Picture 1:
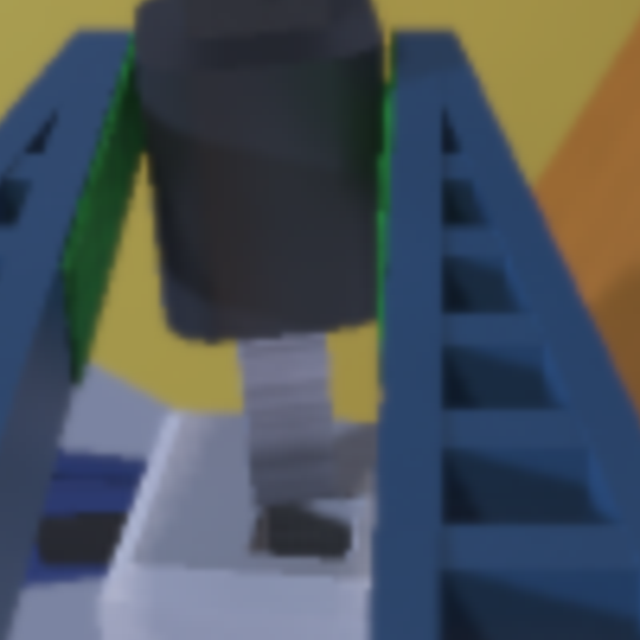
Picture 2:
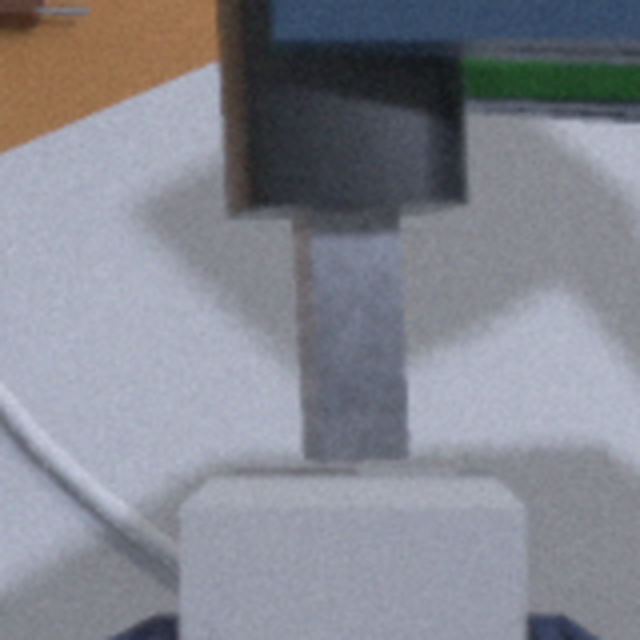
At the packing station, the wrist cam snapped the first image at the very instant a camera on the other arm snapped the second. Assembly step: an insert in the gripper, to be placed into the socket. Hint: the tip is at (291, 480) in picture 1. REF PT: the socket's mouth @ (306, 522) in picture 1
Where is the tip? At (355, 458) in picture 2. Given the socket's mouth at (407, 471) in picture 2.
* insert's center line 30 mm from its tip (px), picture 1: (263, 114)
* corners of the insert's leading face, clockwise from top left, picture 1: (247, 461), (328, 451), (337, 499), (253, 509)
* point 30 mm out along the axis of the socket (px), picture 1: (293, 162)
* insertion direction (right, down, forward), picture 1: [0.00, 0.89, 0.45]
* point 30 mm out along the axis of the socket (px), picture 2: (407, 35)
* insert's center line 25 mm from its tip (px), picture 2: (340, 90)
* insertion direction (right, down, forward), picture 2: [0.00, 1.00, 0.09]
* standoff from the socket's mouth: 1.0 mm
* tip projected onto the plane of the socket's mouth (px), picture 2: (355, 472)
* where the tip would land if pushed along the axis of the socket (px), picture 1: (292, 490)
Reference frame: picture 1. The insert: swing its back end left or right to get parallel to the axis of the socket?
right
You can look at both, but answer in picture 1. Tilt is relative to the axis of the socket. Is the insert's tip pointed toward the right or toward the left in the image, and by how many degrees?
Toward the right, 2°
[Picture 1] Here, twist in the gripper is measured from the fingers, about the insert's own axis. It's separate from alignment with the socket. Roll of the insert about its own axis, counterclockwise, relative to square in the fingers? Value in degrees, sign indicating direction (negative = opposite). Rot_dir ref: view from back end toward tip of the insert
9
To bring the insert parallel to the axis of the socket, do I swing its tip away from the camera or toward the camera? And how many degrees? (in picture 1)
away, 3°
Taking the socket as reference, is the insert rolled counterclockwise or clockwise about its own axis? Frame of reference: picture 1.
counterclockwise
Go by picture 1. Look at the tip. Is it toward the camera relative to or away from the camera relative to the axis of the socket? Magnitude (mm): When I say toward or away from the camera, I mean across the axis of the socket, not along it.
away, 3.8 mm
